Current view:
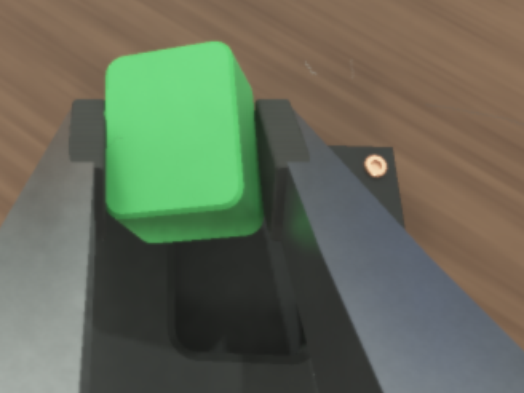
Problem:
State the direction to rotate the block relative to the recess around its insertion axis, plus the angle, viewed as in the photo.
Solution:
clockwise, 2°
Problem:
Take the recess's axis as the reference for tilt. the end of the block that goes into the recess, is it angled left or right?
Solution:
right
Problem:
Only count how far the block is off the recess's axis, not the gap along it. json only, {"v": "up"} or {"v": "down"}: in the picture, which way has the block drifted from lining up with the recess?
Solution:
{"v": "up"}
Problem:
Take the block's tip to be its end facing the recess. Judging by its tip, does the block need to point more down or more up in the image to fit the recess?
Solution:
up
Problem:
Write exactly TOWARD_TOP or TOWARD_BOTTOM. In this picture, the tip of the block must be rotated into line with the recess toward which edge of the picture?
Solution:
TOWARD_TOP
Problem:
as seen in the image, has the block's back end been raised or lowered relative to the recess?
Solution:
it's been raised.
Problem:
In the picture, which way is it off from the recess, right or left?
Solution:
left
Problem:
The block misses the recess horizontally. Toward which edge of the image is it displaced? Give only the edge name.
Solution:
left
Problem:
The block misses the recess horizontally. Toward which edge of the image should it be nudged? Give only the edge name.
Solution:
right
